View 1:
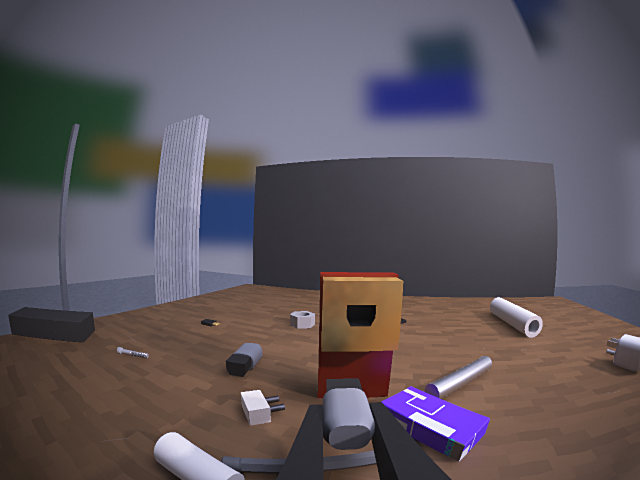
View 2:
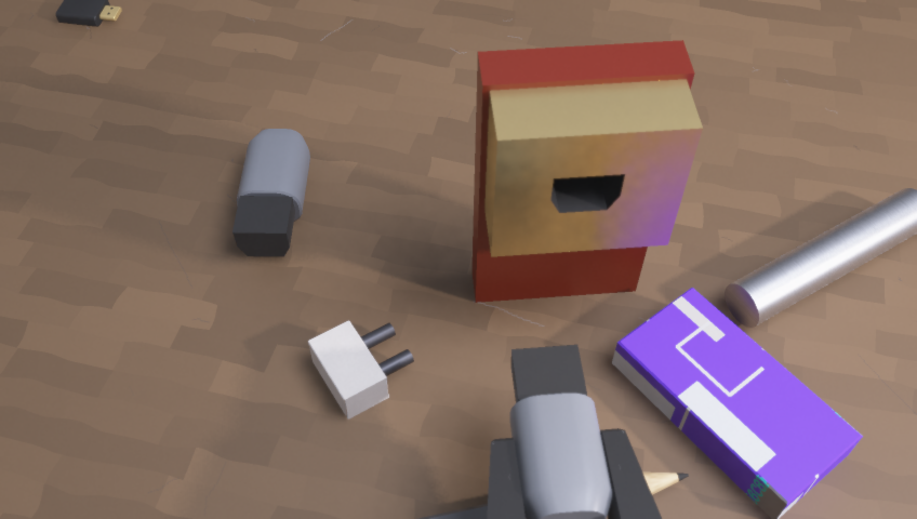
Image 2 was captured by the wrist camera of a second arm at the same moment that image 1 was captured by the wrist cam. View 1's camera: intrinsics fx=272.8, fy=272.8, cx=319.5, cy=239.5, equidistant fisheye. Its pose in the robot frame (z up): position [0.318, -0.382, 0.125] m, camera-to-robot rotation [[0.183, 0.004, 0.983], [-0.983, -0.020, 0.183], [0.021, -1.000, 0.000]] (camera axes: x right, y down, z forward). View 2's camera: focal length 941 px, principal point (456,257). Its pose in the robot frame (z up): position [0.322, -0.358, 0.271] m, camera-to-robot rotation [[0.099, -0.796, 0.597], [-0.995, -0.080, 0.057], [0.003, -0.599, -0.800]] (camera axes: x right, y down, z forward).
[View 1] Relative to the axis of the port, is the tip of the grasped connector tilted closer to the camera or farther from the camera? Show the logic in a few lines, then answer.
If it were straight, the grasped connector would be seen about 32° from end-on
It's seen about 27° from end-on
Its rear end leans 32 - 27 = 5° closer to the camera, so its tip points farther from the camera
So: farther
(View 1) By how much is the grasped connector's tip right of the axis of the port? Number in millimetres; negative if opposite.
-23.8
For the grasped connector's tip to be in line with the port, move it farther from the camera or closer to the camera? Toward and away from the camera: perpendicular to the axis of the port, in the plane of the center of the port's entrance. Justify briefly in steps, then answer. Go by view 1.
View 1: tip at (342,388), port at (361,315)
View 2: tip at (543,360), port at (586,194)
Let g be the gap along the axis, d the offset away from view 1's camera, and s the offset to the right in view 1
s ≈ -23.8 mm
In view 1 it looks 34.2 mm out along the axis: 0.31 g + 0.93 d + 0.2 s = 34.2
In view 2 it looks 43.6 mm out along the axis: 0.78 g + 0.63 d - 0.03 s = 43.6
Solving: g = 28.9 mm, d = 32.2 mm
So: closer
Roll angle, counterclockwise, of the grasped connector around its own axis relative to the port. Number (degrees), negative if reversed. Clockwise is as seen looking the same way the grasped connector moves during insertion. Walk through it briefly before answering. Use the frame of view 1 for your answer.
Across its tip, its midline runs from (326,389) to (358,388)
Matched to the port, that would run from (326,388) to (358,388)
So it's rolled about 1° counterclockwise
So: 1
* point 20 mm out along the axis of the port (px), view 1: (366,325)
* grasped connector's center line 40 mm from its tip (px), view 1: (348,425)
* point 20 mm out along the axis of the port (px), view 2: (599,252)
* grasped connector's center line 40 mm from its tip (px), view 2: (564,488)
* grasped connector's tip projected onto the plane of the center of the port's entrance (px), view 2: (530,278)
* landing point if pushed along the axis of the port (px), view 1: (339,367)
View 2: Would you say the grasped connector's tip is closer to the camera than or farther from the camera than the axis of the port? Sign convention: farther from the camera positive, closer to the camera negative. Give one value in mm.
34.6
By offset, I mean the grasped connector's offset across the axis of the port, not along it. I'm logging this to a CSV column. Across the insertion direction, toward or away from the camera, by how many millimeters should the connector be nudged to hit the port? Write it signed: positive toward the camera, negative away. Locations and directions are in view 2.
34.6
